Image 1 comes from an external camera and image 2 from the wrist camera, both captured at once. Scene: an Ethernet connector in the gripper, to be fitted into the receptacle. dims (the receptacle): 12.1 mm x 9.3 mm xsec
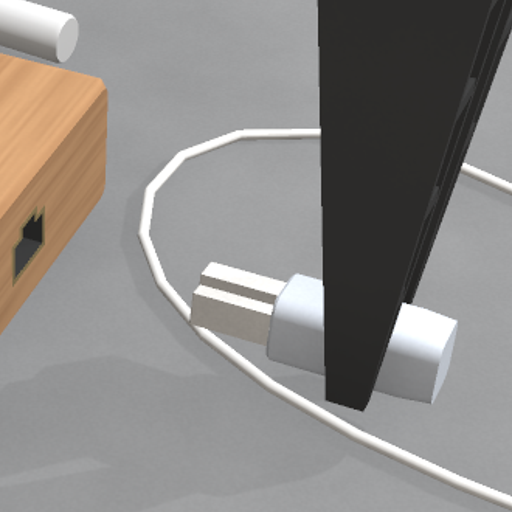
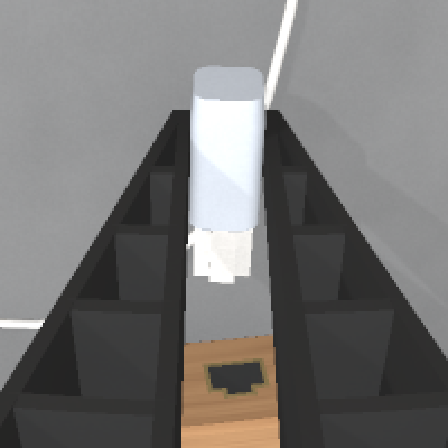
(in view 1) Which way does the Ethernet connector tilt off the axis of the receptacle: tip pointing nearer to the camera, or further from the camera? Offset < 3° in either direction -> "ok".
ok
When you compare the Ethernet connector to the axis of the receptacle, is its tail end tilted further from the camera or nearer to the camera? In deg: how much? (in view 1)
nearer, 1°
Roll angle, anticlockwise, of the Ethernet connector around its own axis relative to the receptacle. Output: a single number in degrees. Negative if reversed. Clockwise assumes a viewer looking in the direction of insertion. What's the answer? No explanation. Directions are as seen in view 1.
-8
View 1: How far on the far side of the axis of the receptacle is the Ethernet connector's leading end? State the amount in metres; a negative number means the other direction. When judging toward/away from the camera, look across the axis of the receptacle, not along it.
0.0043
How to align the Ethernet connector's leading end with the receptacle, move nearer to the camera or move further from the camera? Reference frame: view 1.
nearer
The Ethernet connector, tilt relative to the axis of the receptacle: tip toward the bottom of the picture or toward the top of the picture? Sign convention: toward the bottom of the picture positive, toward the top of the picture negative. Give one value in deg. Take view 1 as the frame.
0
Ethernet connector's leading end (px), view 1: [202, 293]
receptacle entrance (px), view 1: [28, 245]
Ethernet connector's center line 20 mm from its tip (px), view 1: [306, 323]
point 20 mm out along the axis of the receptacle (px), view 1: [128, 274]
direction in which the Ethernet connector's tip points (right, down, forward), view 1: [-0.91, -0.27, 0.30]
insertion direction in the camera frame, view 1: [-0.92, -0.27, 0.28]
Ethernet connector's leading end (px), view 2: [221, 266]
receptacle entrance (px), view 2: [236, 375]
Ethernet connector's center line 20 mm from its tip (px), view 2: [224, 192]
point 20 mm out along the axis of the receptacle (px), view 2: [238, 316]
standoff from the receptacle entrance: 0.0331 m
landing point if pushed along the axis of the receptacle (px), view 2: [219, 368]
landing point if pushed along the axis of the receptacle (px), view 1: [36, 246]
